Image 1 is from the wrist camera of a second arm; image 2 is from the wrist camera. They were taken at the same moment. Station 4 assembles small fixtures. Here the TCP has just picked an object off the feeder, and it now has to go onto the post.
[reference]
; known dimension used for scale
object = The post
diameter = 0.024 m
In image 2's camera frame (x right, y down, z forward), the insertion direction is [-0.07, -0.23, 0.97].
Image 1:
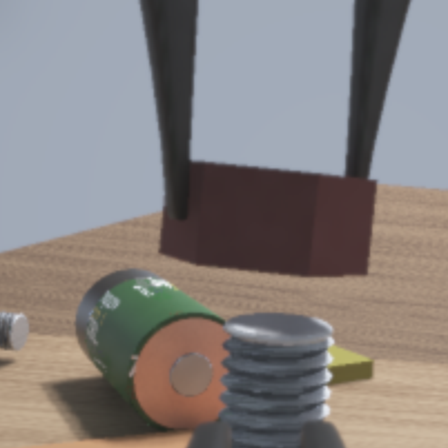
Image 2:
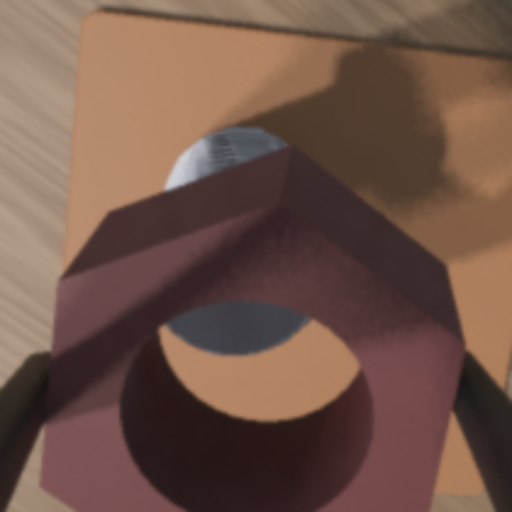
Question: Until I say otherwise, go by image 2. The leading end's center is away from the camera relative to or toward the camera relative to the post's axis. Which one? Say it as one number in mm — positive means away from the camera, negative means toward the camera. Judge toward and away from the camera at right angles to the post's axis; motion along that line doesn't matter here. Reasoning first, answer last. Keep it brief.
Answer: Image 2: leading end at (264, 326), post at (235, 274)
Image 1: leading end at (262, 265), post at (278, 324)
Let g be the gap along the axis, d the offset away from image 2's camera, and s the offset to the right in image 2
s ≈ 3.7 mm
In image 2 it looks 5.8 mm out along the axis: 0.33 g + 0.94 d - 0.04 s = 5.8
In image 1 it looks 12.2 mm out along the axis: 0.97 g + 0.19 d - 0.12 s = 12.2
Solving: g = 12.7 mm, d = 1.9 mm
So: 1.9
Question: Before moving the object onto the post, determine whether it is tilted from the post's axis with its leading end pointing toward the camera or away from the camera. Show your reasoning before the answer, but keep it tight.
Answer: Leading end at (264, 326)
20 mm back along its center line: (247, 416)
If it were straight, that would be at (266, 405)
The difference has a component of 11.5 px away from the camera
At about 9.55 px/mm, that's 11.5 / 9.55 = 1.2 mm
Its back end leans asin(1.2 / 20) = 3° that way, so its leading end points toward the camera
So: Toward
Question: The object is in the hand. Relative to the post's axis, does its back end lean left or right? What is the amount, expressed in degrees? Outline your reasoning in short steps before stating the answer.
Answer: Leading end at (264, 326)
20 mm back along its center line: (247, 416)
If it were straight, that would be at (266, 405)
The difference has a component of 19.0 px left
At about 10.4 px/mm, that's 19.0 / 10.4 = 1.8 mm
Its back end leans asin(1.8 / 20) = 5° that way, so its leading end points right
So: Left, 5 degrees
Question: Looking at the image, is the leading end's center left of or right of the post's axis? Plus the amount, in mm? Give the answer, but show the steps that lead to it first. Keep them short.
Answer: Leading end at (264, 326), post at (235, 274)
Gap along the axis ≈ 12.6 mm
Pushed straight on, it lands at (263, 289)
Its miss has a component of 28.9 px right
Scale that way ≈ 7.87 px/mm
Offset = 28.9 / 7.87 = 3.7 mm
So: Right, 3.7 mm
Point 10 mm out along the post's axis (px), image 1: (281, 278)
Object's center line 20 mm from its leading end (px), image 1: (272, 171)
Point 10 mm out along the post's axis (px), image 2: (233, 302)
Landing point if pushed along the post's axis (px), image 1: (259, 323)
